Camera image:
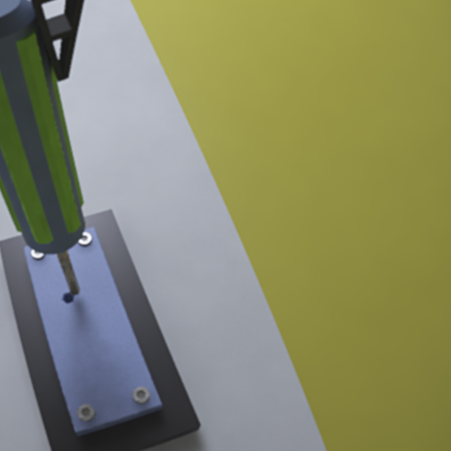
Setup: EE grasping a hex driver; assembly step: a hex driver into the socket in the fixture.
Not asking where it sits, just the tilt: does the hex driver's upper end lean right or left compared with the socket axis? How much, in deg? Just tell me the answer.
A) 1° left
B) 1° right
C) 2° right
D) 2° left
D
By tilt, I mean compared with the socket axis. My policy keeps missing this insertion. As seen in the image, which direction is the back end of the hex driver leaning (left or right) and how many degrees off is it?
Left, 2 degrees
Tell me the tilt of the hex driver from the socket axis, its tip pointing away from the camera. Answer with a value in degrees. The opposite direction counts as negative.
-3
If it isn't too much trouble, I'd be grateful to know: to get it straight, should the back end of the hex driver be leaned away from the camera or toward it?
Toward
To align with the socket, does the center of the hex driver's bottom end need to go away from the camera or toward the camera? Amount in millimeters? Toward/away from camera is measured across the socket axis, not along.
toward, 0.1 mm
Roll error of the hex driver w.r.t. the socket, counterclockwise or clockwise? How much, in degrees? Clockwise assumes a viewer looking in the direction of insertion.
Hard to tell from this view: somewhere between 17° clockwise and 13° counterclockwise. A closer look or another angle would help.
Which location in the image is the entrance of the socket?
x=68, y=298
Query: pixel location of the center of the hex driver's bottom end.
x=75, y=291
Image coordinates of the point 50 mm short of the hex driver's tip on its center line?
x=46, y=205
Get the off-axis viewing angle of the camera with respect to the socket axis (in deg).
28°
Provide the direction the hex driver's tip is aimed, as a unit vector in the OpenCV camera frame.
[0.06, 0.67, 0.74]
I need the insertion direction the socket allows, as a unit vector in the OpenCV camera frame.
[0.01, 0.64, 0.77]
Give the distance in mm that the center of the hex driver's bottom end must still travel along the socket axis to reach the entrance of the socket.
3.1 mm
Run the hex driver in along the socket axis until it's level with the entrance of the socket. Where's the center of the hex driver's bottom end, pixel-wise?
x=76, y=295
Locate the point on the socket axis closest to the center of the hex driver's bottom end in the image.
x=67, y=294
